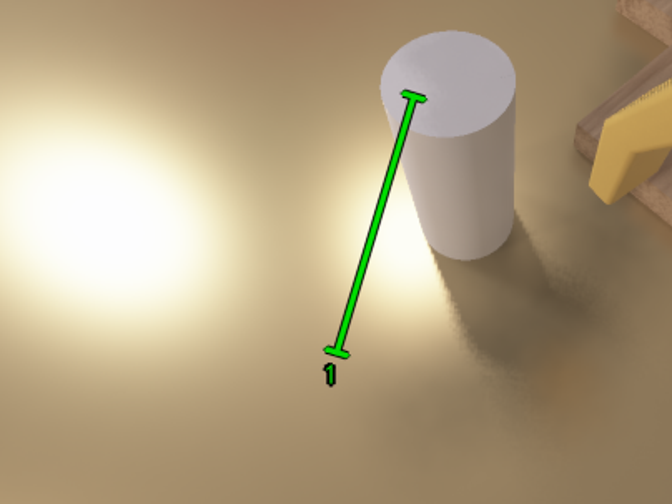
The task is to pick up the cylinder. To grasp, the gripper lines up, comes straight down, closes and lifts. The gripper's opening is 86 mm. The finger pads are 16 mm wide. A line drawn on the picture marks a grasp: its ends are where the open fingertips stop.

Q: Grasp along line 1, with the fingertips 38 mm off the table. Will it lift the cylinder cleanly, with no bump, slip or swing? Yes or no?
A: No
